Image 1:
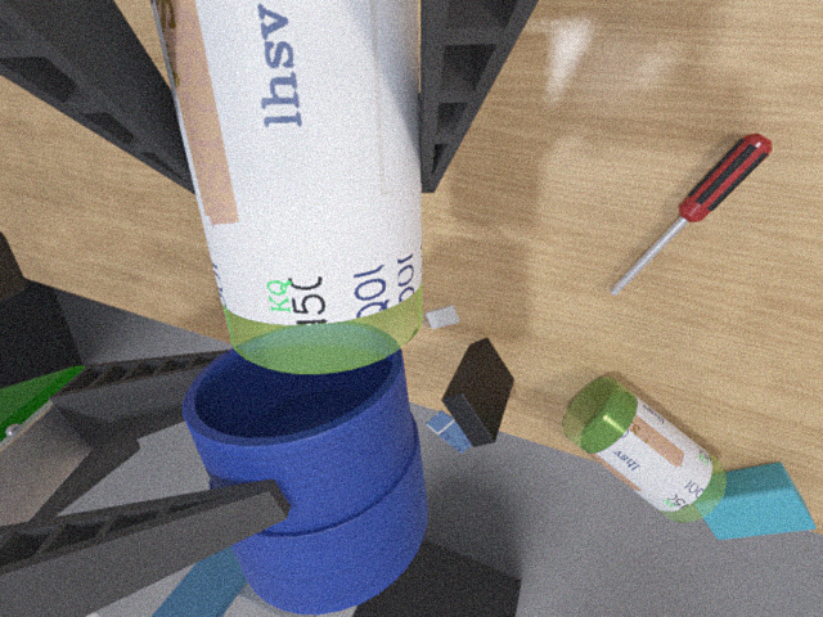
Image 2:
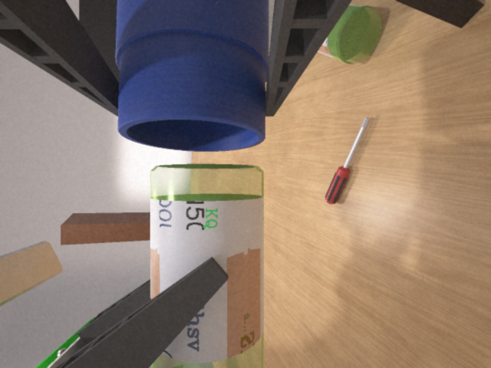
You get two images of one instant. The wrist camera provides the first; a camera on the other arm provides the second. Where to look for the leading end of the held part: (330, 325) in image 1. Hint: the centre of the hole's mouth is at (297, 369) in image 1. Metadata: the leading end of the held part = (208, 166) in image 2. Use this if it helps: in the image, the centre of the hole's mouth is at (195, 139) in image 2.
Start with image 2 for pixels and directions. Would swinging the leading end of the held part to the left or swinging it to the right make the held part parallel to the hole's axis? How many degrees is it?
right, 1°

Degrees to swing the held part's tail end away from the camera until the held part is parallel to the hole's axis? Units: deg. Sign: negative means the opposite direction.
-5

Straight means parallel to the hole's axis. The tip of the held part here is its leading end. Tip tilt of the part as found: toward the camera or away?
As found, the tip is tilted 5° toward the camera.

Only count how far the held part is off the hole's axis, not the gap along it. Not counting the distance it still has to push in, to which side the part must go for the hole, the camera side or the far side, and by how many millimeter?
To the camera side, 9.6 mm.

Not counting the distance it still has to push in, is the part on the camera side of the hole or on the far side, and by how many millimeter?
On the far side, 9.6 mm.

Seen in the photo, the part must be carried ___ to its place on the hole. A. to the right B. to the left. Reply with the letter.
B
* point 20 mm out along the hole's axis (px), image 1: (279, 303)
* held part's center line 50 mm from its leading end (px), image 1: (306, 124)
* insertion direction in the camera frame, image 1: [0.11, 0.89, 0.44]
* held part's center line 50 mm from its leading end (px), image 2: (209, 276)
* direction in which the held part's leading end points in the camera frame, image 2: [0.00, -1.00, -0.02]
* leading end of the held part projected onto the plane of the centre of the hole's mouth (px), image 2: (209, 144)
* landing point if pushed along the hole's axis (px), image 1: (337, 357)

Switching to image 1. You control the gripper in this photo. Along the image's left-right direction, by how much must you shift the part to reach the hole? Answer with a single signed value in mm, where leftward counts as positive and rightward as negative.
+11.2 mm

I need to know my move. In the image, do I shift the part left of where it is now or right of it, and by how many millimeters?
Left of it, 11.2 mm

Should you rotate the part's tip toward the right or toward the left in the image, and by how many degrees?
Toward the right, 4°

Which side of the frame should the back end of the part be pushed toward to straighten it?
Left
